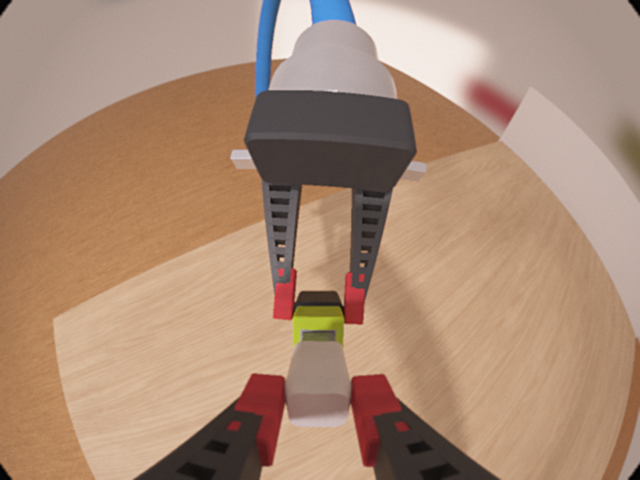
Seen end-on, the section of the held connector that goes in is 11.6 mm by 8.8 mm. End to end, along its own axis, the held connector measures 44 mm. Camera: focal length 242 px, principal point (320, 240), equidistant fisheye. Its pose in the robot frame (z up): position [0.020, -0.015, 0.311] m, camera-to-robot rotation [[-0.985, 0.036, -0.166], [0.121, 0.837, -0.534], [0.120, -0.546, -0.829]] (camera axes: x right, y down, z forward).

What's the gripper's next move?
It's lined up and straight, so guide it straight in.

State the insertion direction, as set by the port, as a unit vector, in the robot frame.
[-0.16, -0.52, -0.84]

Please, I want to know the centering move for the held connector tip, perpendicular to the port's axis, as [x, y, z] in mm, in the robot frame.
[0.0, 0.0, 0.0]

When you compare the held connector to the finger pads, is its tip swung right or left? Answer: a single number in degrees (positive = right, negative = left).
0.0

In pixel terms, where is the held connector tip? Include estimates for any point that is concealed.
(318, 340)

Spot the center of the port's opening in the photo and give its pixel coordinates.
(318, 340)

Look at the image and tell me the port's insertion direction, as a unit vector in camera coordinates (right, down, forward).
[0.00, 0.01, 1.00]

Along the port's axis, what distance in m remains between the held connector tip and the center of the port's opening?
0.0001 m

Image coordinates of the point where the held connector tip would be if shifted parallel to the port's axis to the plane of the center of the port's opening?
(318, 340)
